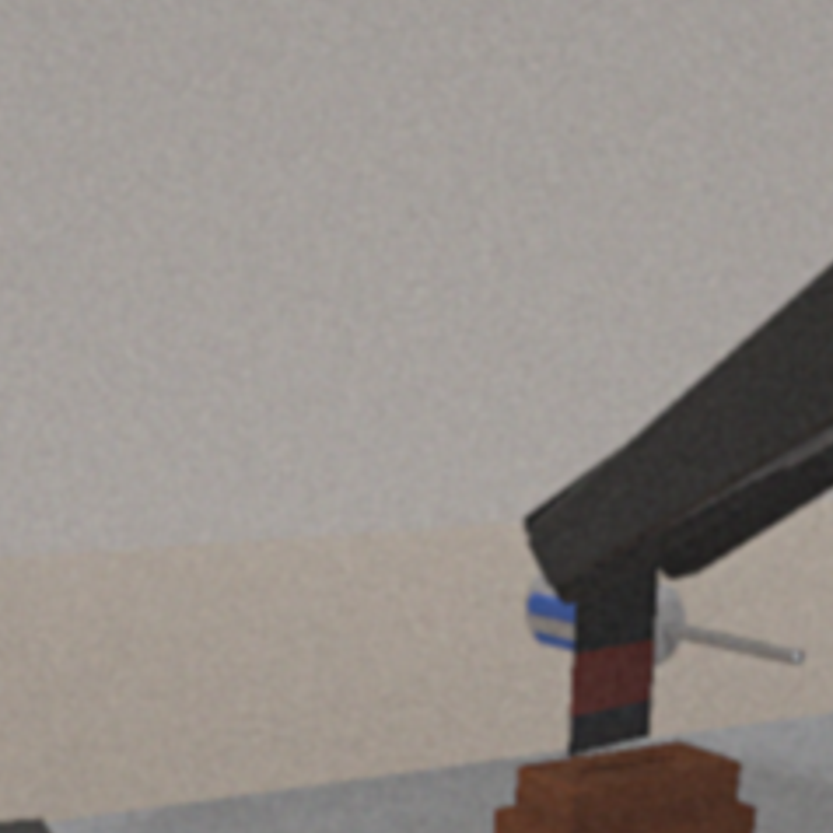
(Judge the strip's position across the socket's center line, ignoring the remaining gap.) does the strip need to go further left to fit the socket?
no
